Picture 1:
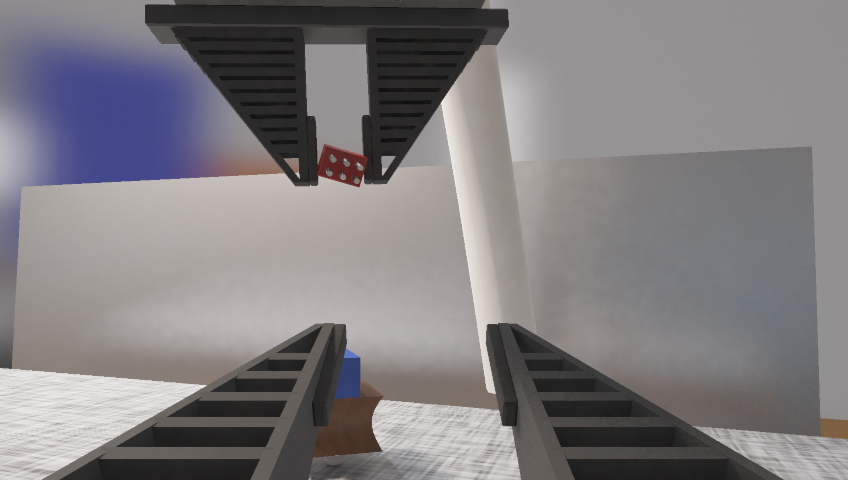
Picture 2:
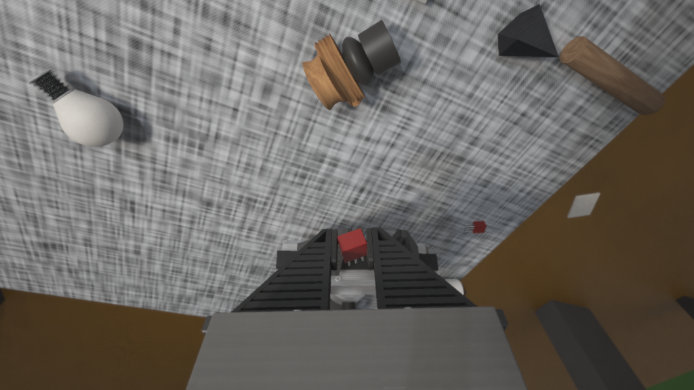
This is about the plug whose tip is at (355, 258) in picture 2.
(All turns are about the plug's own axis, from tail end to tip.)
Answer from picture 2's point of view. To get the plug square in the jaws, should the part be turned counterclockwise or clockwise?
Clockwise
